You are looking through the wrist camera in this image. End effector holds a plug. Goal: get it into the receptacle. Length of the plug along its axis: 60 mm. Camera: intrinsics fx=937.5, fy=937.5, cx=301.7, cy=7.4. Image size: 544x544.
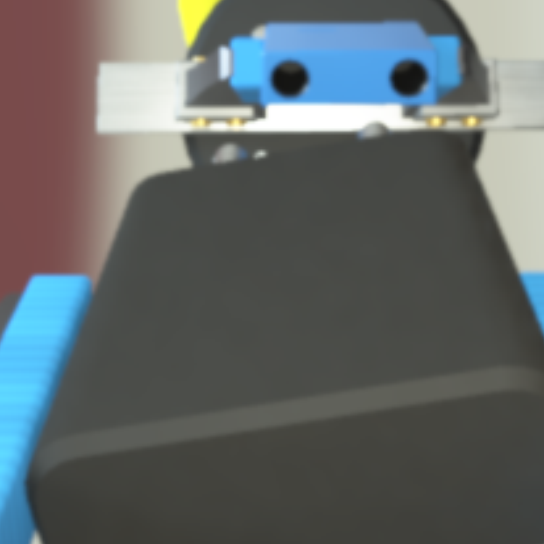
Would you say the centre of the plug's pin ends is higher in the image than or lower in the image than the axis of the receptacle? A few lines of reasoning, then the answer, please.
Tip at (302, 146), receptacle at (349, 78)
Gap along the axis ≈ 27.6 mm
Pushed straight in, it lands at (302, 93)
Its miss has a component of 14.2 px down in the image
Scale that way ≈ 6.1 px/mm
Offset = 14.2 / 6.1 = 2.3 mm
So: Lower
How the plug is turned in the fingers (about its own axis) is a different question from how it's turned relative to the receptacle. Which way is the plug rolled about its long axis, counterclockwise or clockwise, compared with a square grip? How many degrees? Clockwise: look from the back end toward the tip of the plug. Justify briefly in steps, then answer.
Across its tip, its midline runs from (216, 161) to (390, 131)
Square in the fingers, that would run from (214, 147) to (391, 145)
So it's rolled about 10° counterclockwise
So: Counterclockwise, 10 degrees
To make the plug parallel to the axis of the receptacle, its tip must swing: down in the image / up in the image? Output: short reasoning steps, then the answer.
Tip at (302, 146)
50 mm back along its center line: (305, 407)
If it were straight, that would be at (304, 343)
The difference has a component of 65.7 px down in the image
At about 11.73 px/mm, that's 65.7 / 11.73 = 5.6 mm
Its back end leans asin(5.6 / 50) = 6° that way, so its tip points up in the image
So: Down
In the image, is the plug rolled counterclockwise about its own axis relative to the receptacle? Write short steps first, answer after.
Across its tip, its midline runs from (216, 161) to (390, 131)
Matched to the receptacle, that would run from (214, 147) to (391, 145)
So it's rolled about 10° counterclockwise
So: Yes
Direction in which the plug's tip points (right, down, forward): [0.00, -0.27, 0.96]
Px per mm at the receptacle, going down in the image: 6.1
